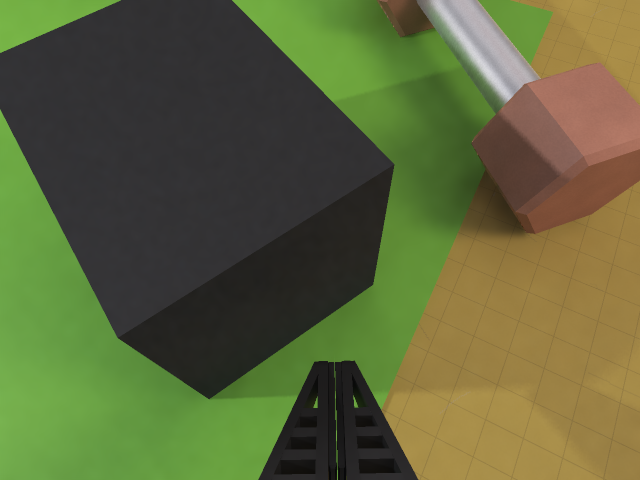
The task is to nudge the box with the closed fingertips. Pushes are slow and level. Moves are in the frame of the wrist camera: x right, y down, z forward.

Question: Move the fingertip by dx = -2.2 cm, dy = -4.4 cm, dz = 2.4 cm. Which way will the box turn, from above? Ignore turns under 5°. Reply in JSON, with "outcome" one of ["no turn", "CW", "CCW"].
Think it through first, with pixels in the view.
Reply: The push goes from (334, 368) to (270, 226).
In the view, it goes mostly up.
The center of mass is at (204, 190). Projected to the push's height, it's at (200, 181).
The push's line passes right of the center of mass.
Pushing up, right of the center of mass, turns it counterclockwise.
Answer: {"outcome": "CCW"}

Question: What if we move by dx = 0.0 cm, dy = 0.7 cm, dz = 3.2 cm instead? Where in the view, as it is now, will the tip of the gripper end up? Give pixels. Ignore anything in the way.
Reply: (332, 362)
